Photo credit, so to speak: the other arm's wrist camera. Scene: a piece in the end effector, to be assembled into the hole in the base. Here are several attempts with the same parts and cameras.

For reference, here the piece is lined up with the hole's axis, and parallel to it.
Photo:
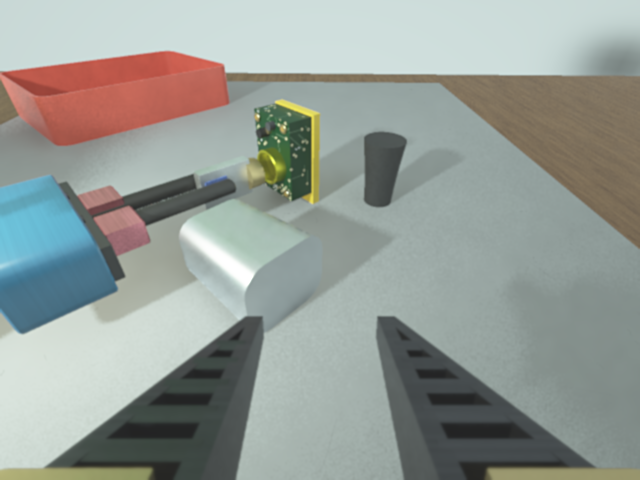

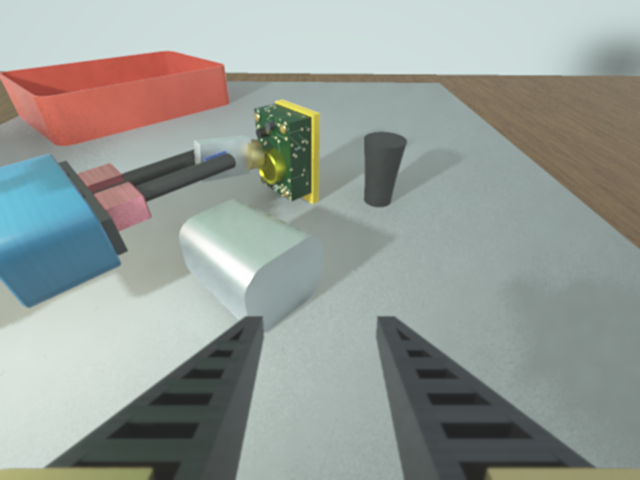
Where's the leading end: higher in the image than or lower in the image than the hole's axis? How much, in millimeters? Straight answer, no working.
12.9 mm higher
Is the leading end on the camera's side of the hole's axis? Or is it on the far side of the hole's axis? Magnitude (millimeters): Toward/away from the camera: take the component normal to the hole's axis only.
0.2 mm to the camera's side
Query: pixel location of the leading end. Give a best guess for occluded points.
(256, 153)

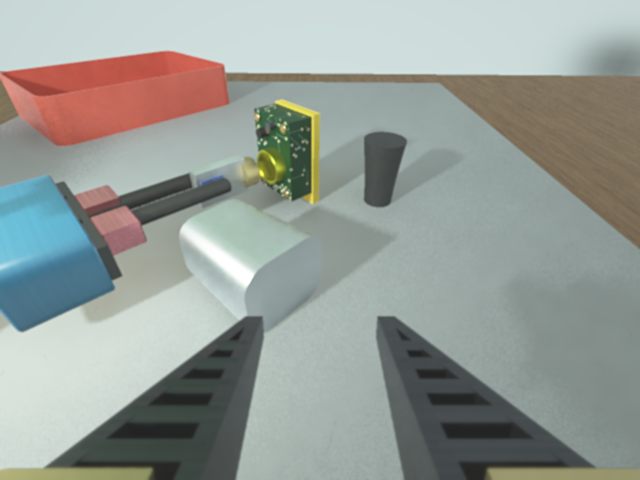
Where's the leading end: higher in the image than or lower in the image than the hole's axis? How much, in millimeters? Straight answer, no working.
2.1 mm higher
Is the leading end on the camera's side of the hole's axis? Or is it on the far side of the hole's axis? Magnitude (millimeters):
4.8 mm to the far side
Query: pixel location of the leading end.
(252, 169)

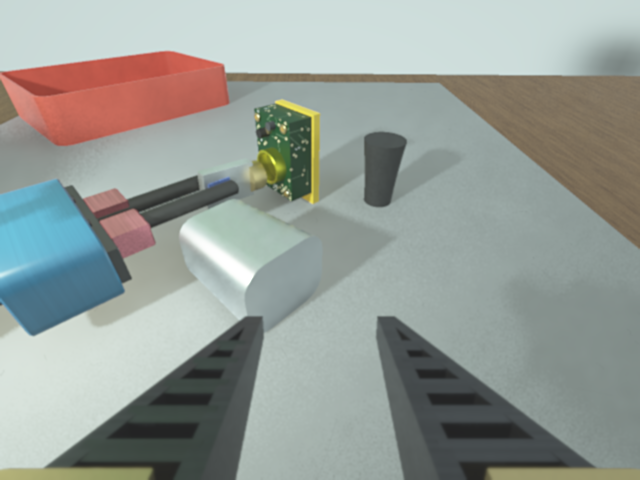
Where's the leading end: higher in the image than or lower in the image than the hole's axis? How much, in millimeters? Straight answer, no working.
2.7 mm lower
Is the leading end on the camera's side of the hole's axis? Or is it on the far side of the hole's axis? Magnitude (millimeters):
2.4 mm to the far side
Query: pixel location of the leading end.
(259, 174)

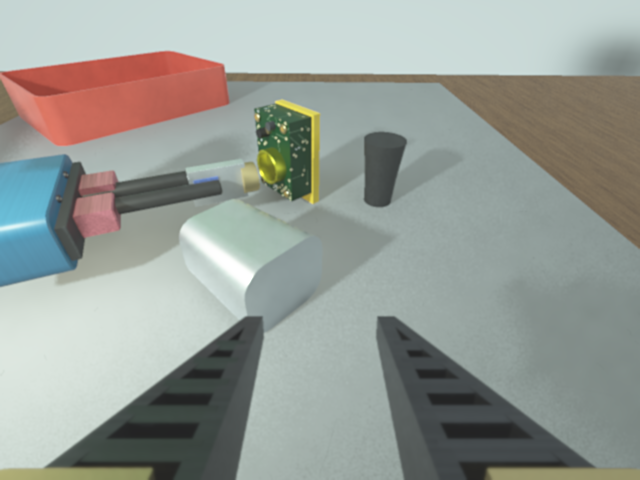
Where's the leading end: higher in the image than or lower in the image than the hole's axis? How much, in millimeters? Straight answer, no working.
3.1 mm lower
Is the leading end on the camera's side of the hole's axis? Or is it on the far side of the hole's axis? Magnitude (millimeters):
5.0 mm to the camera's side
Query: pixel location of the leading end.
(255, 175)

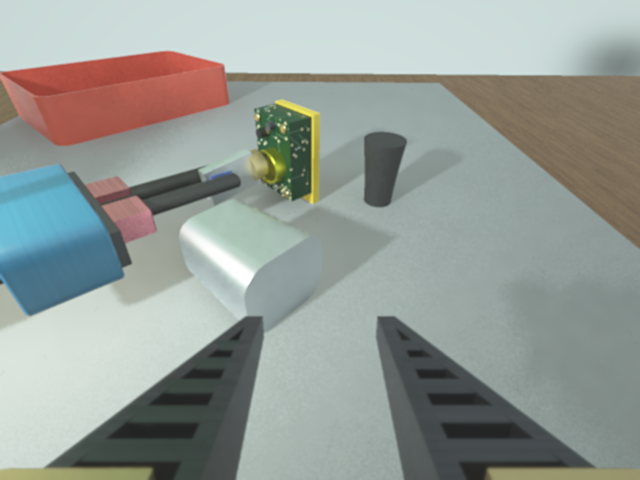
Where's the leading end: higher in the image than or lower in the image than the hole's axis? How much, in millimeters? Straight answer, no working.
5.8 mm higher
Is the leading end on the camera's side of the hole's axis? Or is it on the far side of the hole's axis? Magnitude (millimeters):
0.9 mm to the far side
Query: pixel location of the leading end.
(260, 162)

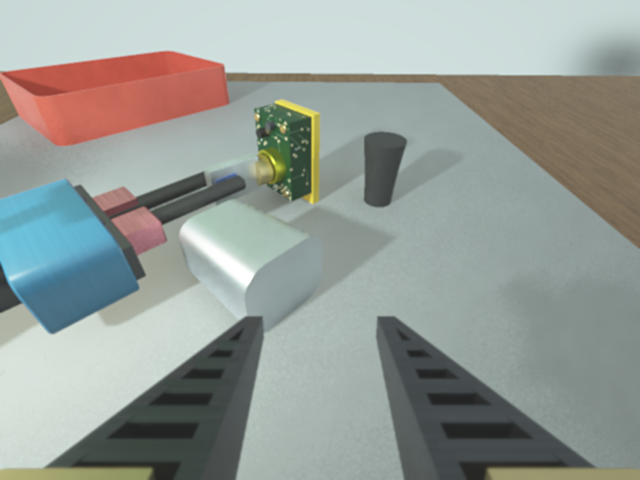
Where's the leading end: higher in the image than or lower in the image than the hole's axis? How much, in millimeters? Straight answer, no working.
0.0 mm
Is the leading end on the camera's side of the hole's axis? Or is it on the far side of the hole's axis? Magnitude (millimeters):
0.0 mm
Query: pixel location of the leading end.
(265, 168)

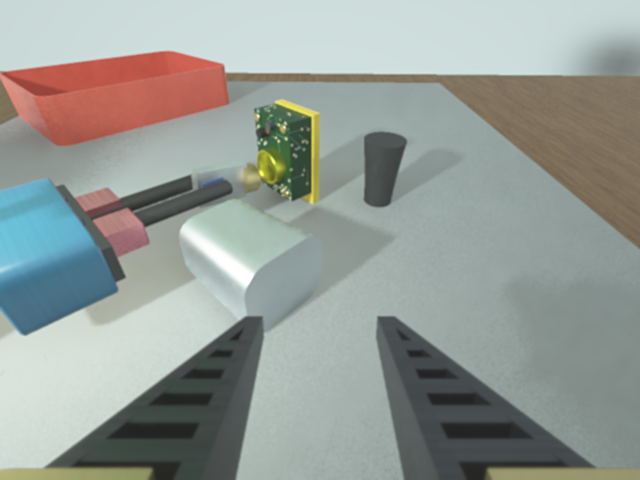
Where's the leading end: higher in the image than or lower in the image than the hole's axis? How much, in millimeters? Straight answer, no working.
3.1 mm lower
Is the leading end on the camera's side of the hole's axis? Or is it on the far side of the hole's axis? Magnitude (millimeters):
6.4 mm to the far side
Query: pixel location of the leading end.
(253, 176)
